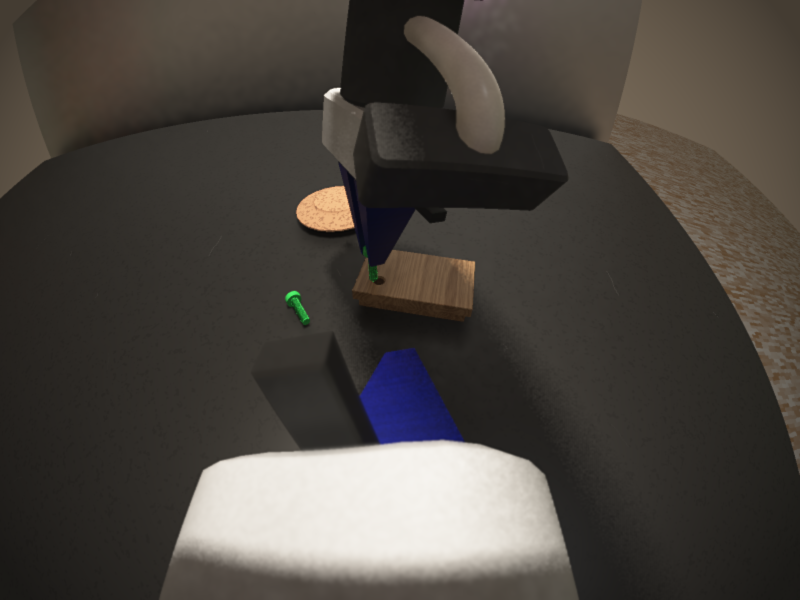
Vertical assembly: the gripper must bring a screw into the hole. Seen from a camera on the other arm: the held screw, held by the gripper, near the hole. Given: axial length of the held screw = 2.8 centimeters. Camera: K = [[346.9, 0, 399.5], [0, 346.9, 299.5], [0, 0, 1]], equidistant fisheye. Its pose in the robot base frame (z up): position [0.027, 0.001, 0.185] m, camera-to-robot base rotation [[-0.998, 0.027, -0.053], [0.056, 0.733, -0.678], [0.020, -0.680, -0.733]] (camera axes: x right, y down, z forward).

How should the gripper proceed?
Shift the screw 4.0 mm to the right and 0.9 mm toward the viewer. Then guide it straight in.
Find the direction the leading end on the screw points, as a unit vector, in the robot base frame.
[0.00, 0.00, -1.00]
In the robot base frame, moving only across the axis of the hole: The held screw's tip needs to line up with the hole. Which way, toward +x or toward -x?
-x
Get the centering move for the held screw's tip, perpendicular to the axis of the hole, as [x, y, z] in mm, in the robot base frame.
[-4.0, 0.9, 0.0]
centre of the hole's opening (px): (379, 280)
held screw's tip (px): (373, 278)
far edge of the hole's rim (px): (379, 276)
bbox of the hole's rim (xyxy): [374, 276, 384, 283]
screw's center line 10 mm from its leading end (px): (372, 267)
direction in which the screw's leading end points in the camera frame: [-0.02, 0.68, 0.73]
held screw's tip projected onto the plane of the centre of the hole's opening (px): (373, 279)
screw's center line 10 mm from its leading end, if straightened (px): (372, 267)
